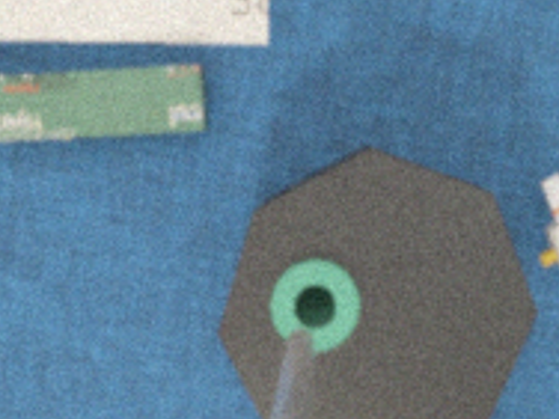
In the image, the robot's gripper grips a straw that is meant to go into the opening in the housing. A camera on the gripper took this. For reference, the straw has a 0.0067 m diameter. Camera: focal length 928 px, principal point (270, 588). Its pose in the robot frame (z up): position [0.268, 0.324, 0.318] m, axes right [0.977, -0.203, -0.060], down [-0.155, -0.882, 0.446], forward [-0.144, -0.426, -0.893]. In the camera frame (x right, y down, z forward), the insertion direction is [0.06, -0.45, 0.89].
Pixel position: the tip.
(301, 343)
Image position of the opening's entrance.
(315, 307)
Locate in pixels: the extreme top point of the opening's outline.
(315, 284)
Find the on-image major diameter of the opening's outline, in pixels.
44 px
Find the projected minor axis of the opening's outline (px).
43 px
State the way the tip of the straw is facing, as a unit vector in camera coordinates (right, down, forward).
[0.06, -0.45, 0.89]
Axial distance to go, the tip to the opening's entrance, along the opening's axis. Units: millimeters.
Unclear when looking along the axis: roughly 24 to 52 mm. A look from the side would settle it.
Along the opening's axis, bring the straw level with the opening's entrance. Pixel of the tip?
(306, 307)
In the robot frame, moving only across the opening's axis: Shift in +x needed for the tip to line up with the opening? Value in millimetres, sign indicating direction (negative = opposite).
2.4
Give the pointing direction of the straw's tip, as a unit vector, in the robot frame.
[0.00, 0.01, -1.00]
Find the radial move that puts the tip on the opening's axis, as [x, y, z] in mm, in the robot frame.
[2.4, -0.4, 0.0]
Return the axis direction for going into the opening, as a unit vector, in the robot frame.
[0.00, 0.00, -1.00]
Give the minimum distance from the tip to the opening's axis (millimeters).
2.5 mm
